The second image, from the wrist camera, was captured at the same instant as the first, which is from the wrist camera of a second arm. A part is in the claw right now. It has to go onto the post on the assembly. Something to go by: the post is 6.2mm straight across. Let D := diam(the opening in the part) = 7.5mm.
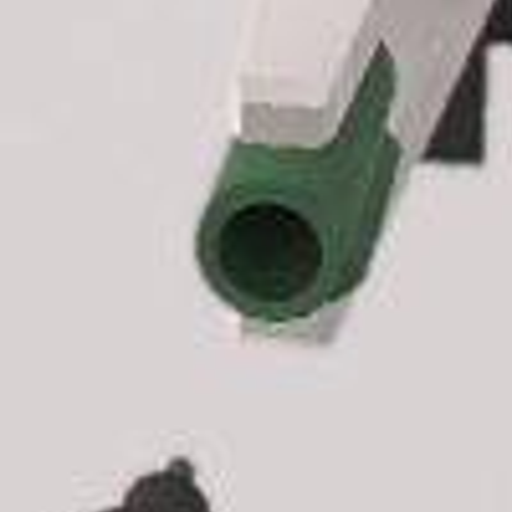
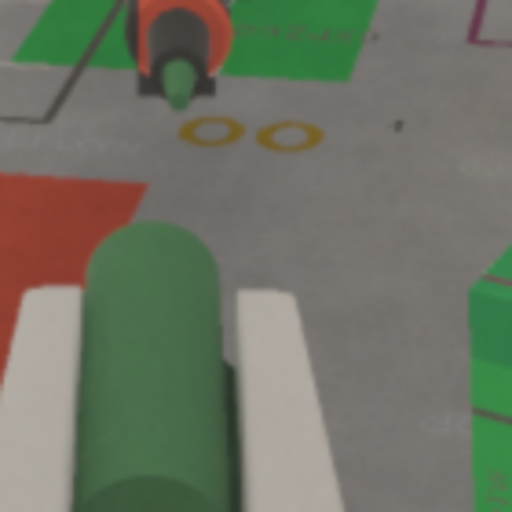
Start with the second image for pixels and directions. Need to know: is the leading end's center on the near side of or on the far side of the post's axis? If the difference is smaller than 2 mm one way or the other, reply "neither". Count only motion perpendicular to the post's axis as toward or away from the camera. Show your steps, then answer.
The second image: leading end at [152, 280], post at [179, 102]
The first image: leading end at [269, 252], post at [181, 469]
Let g be the gap along the axis, d the offset away from the second image's camera, and s the offset to the right in the second image
s ≈ -2.3 mm
In the second image it looks 13.9 mm out along the axis: 0.43 g + 0.9 d + 0.01 s = 13.9
In the first image it looks 0.8 mm across the axis (right is positive): 0.96 d + 0.29 s = 0.8
Solving: g = 29.2 mm, d = 1.5 mm
Answer: neither
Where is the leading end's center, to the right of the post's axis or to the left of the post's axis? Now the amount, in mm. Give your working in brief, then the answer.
Leading end at [152, 280], post at [179, 102]
Gap along the axis ≈ 29.1 mm
Pushed straight on, it lands at [154, 118]
Its miss has a component of 24.7 px left
Scale that way ≈ 10.9 px/mm
Offset = 24.7 / 10.9 = 2.3 mm
Answer: Left, 2.3 mm
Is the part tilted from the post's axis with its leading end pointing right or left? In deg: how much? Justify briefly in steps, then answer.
Leading end at [152, 280]
30 mm back along its center line: [150, 505]
If it were straight, that would be at [150, 505]
The difference has a component of 0.0 px right
At about 14.55 px/mm, that's 0.0 / 14.55 = 0.0 mm
Its tail end leans asin(0.0 / 30) = 0° that way
Answer: 0°
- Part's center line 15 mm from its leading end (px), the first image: [296, 171]
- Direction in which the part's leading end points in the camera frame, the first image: [-0.22, 0.24, -0.95]
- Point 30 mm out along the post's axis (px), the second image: [181, 269]
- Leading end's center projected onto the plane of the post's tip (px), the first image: [205, 438]
